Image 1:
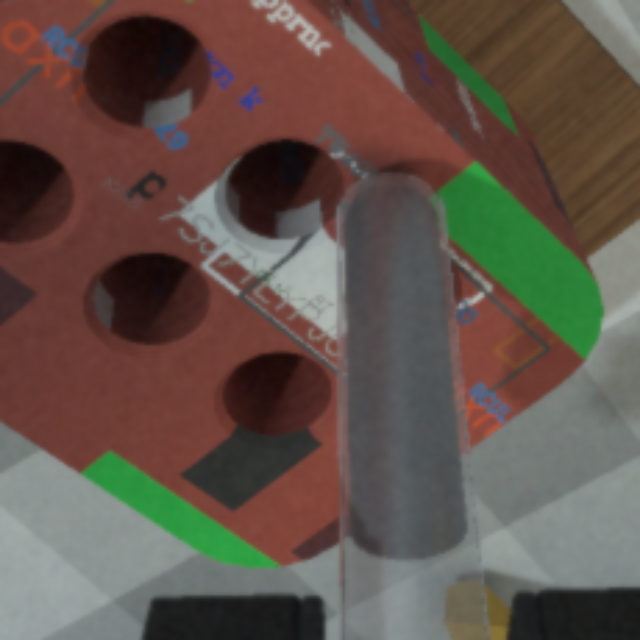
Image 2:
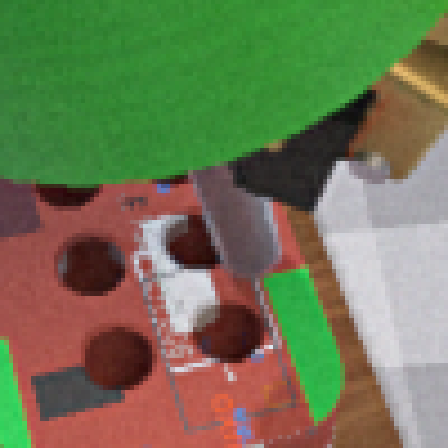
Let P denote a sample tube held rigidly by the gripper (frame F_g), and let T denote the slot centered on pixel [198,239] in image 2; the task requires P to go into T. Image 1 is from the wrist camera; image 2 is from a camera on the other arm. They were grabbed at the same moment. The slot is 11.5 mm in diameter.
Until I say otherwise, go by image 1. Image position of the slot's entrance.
(285, 196)
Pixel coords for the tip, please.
(390, 207)
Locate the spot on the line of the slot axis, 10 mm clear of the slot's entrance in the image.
(290, 260)
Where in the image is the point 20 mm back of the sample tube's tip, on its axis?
(400, 386)
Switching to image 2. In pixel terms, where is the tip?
(251, 254)
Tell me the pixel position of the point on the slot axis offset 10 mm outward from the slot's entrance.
(198, 204)
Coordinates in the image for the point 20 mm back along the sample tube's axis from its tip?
(234, 200)
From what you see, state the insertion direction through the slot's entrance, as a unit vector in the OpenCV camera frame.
[0.04, 0.51, 0.86]
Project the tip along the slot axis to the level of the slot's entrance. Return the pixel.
(250, 262)
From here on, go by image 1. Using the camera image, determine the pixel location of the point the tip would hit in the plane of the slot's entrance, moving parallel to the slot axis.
(387, 193)
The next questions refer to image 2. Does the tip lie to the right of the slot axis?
Yes
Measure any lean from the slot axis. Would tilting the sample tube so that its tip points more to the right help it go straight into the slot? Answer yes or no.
no
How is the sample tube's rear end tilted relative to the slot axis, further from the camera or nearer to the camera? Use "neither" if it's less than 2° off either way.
Nearer
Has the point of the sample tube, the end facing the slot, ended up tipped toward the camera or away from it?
Away from it
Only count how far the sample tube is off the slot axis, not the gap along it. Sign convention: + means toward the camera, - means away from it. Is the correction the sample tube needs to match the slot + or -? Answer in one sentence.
The correction is -.
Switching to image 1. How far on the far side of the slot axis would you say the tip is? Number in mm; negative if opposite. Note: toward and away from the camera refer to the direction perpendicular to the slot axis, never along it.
1.4
